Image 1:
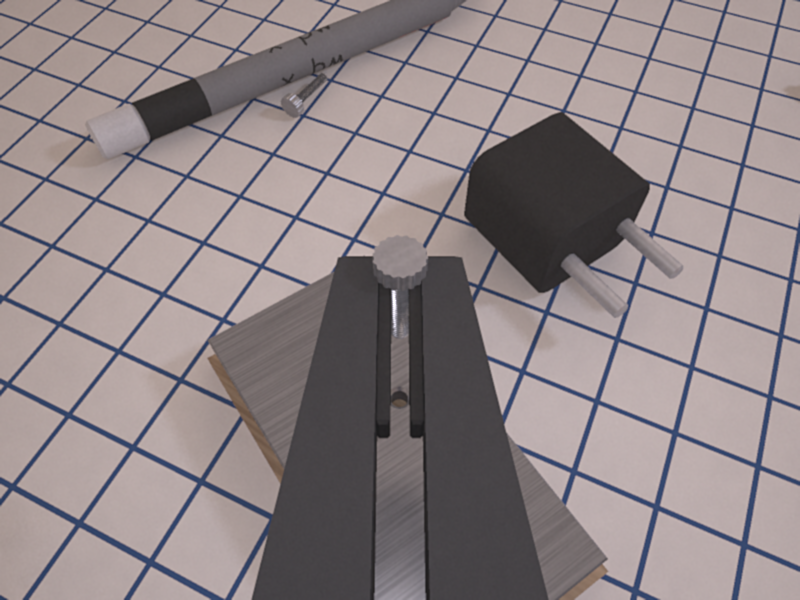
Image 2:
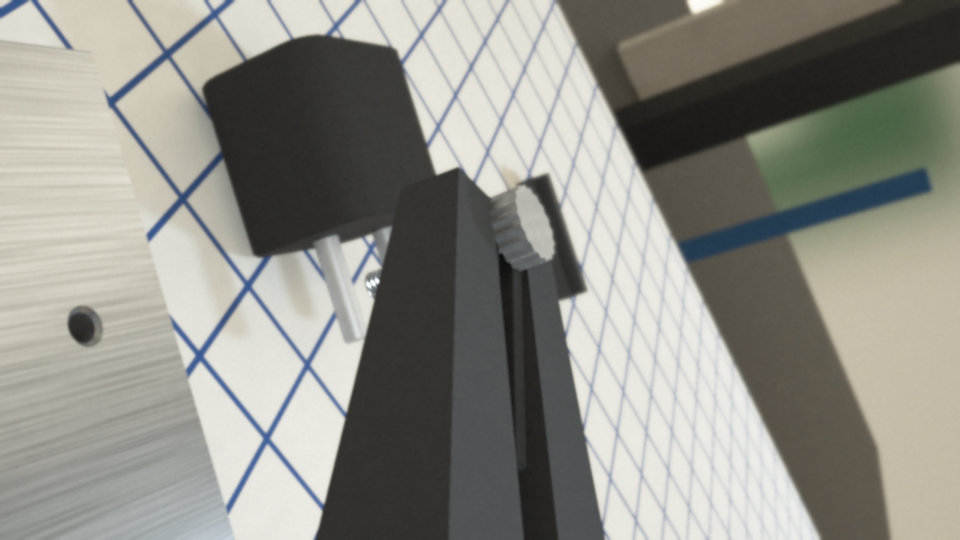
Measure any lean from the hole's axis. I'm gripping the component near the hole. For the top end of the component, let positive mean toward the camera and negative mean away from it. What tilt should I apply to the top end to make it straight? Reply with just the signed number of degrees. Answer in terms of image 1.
4
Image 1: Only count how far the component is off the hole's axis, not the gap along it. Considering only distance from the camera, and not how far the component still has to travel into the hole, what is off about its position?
It is too close to the camera
